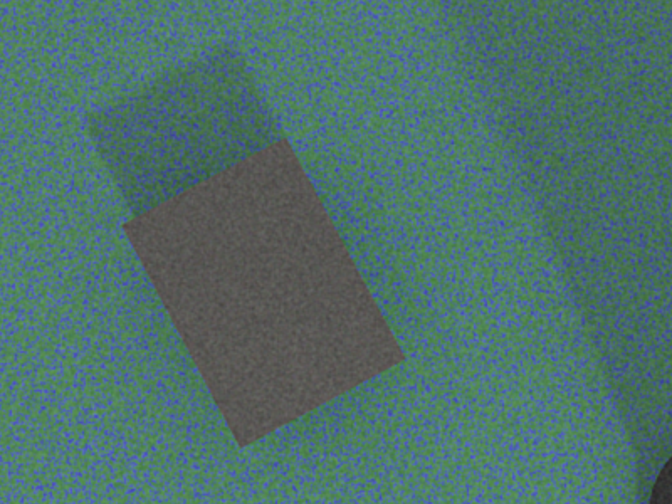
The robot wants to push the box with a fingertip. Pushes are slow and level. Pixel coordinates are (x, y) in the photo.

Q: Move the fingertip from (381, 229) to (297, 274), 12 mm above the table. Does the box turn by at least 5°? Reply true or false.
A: false
